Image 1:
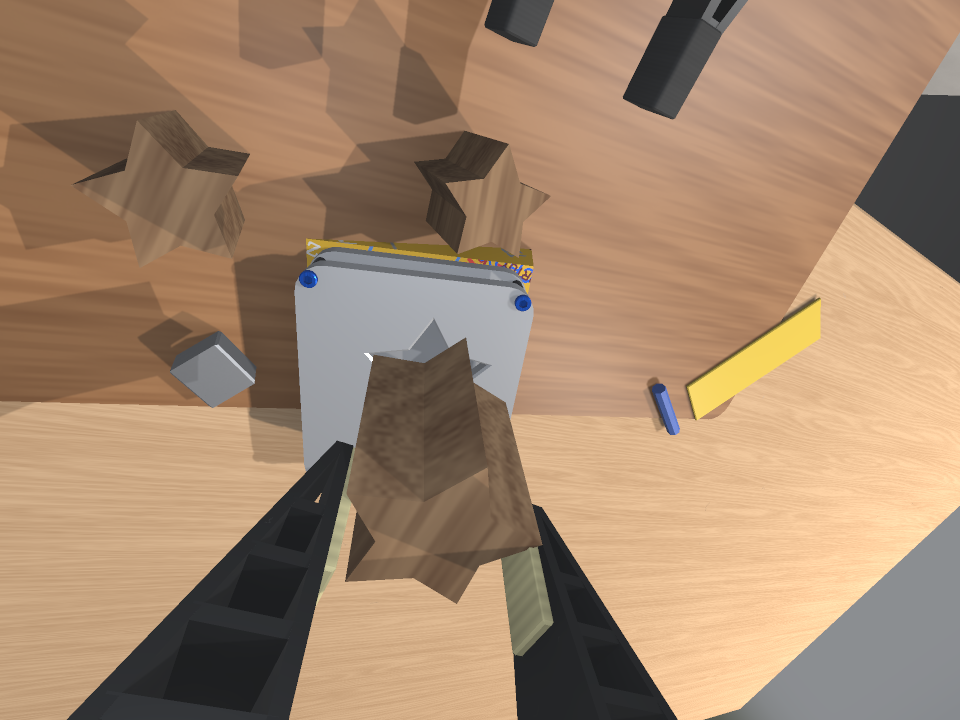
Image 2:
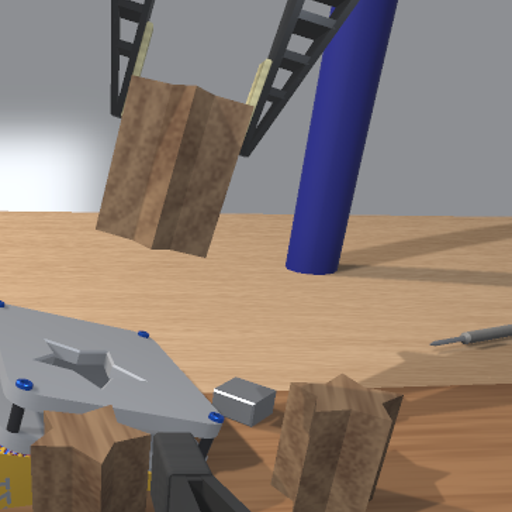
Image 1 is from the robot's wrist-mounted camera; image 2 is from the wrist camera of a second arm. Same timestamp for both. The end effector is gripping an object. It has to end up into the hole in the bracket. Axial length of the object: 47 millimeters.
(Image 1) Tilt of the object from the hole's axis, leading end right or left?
left
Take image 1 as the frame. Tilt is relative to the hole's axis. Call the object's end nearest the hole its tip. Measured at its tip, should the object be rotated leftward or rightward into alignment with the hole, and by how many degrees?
Rightward, 2°
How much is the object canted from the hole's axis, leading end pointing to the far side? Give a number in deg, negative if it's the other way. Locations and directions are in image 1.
-1
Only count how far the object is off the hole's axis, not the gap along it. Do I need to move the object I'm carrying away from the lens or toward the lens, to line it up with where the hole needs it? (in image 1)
I need to move it away from the lens.
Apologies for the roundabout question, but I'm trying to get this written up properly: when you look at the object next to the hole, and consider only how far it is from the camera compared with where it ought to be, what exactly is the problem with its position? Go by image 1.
It's too close to the camera
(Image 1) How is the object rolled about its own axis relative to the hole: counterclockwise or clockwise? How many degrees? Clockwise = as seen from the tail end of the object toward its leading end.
19° clockwise
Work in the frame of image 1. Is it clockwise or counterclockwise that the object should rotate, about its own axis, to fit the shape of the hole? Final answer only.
counterclockwise
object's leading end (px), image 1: [433, 397]
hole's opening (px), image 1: [427, 376]
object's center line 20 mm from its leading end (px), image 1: [434, 446]
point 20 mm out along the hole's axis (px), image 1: [425, 404]
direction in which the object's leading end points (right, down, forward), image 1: [-0.09, -0.51, 0.85]
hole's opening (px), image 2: [87, 362]
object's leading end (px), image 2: [150, 241]
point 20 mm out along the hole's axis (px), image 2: [100, 319]
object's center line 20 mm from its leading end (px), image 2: [167, 181]
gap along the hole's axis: 59.4 mm
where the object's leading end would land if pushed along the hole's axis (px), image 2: [101, 392]
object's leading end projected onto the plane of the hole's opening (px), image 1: [436, 311]
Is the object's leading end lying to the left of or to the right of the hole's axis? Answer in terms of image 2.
right
